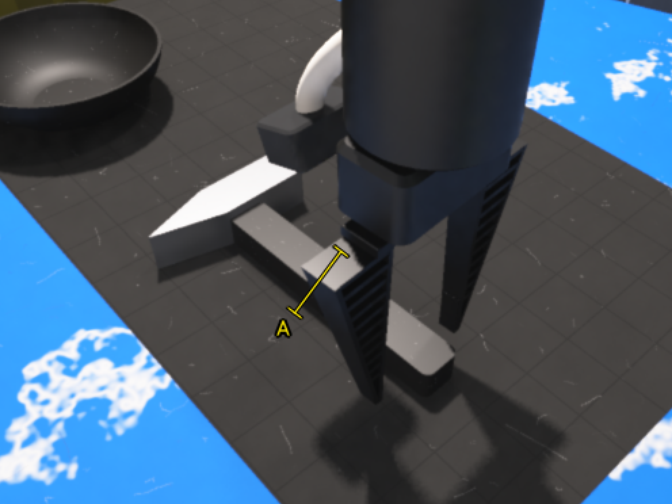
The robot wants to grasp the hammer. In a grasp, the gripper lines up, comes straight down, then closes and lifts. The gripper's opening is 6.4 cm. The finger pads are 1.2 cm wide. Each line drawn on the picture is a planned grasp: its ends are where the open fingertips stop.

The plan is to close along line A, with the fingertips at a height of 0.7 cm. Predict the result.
It swings in the fingers, since they grip too far from its center of mass.
